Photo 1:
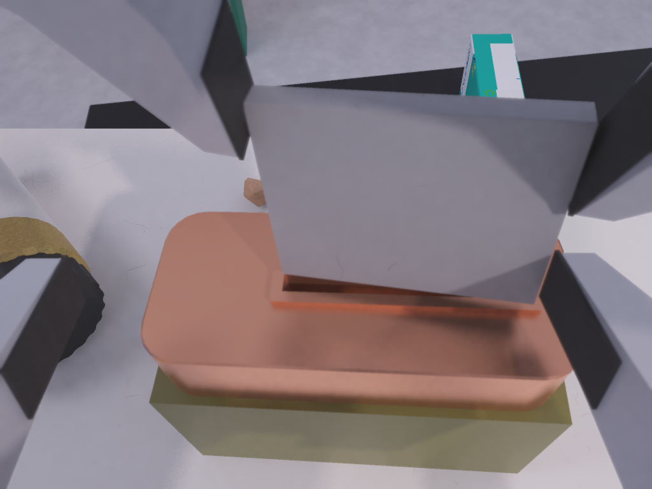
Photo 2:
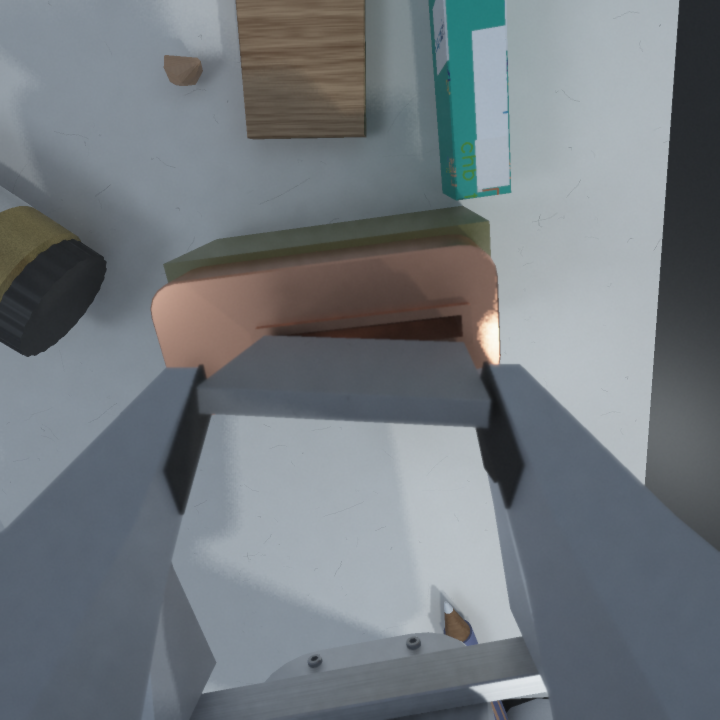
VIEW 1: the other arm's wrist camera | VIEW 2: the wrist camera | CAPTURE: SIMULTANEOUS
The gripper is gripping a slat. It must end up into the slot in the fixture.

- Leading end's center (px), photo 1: (403, 279)
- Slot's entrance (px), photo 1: (403, 282)
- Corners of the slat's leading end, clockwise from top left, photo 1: (288, 256), (533, 284), (533, 305), (282, 274)
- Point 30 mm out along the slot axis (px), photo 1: (411, 211)
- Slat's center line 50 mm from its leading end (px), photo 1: (410, 107)
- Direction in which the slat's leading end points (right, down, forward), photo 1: [0.08, 0.66, 0.75]
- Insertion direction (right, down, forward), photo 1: [0.06, 0.56, 0.83]
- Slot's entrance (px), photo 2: (362, 337)
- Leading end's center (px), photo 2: (362, 348)
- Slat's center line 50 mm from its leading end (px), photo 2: (339, 405)
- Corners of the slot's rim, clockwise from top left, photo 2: (264, 337), (461, 314), (463, 336), (268, 358)
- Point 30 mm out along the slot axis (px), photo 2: (357, 375)
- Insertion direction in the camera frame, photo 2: [0.05, -0.36, 0.93]
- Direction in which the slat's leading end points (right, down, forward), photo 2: [0.10, -0.25, 0.96]
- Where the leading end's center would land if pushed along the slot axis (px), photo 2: (362, 342)
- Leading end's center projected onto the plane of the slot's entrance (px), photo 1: (402, 289)
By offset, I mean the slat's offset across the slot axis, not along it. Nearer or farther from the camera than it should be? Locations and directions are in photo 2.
farther
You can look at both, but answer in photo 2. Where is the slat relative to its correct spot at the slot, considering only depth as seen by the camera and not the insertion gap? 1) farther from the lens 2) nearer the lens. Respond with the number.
1
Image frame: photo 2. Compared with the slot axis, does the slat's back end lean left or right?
Left
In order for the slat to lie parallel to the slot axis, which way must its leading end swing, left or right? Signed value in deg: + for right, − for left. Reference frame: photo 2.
-4
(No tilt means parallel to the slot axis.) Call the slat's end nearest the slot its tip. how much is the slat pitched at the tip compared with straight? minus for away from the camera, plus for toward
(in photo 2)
-6°
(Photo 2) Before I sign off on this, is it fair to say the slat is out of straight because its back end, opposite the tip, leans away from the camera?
No
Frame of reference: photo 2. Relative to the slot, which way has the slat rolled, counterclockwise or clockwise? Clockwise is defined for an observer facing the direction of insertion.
Clockwise
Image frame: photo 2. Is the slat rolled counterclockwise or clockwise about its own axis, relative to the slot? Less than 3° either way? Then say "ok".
Clockwise
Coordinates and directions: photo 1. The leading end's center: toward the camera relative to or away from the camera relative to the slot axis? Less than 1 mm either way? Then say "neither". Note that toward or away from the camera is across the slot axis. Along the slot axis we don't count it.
Toward
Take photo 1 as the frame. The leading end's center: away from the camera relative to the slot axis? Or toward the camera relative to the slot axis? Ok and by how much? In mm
Toward, 2 mm
